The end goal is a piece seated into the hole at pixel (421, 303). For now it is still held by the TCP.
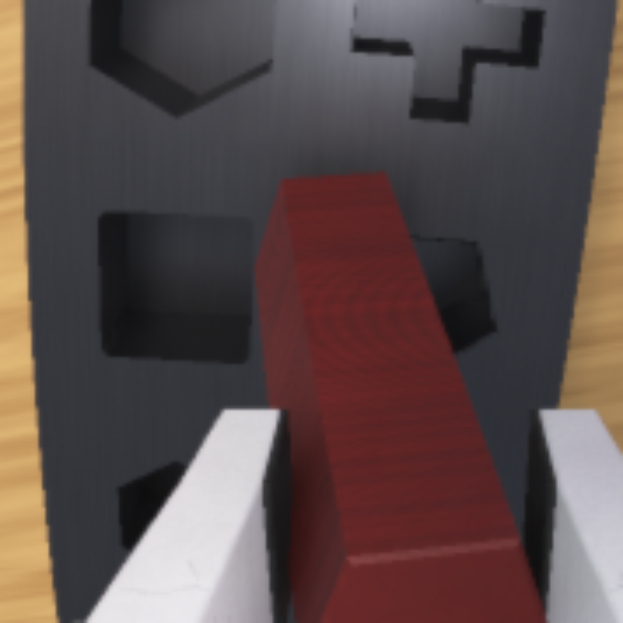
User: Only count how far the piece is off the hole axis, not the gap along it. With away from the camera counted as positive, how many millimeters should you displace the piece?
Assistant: 17.4 mm
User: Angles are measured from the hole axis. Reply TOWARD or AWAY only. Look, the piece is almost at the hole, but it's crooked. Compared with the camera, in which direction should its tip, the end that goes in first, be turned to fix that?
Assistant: AWAY
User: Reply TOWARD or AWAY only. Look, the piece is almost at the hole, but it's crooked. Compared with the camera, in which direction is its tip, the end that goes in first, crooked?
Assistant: TOWARD
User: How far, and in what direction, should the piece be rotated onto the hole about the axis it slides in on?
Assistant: 5 degrees clockwise
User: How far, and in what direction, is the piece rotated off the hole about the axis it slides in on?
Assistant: 5 degrees counterclockwise
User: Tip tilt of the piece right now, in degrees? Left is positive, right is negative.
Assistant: +8°
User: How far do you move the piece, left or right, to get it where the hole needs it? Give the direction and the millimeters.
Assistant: 16.3 mm right
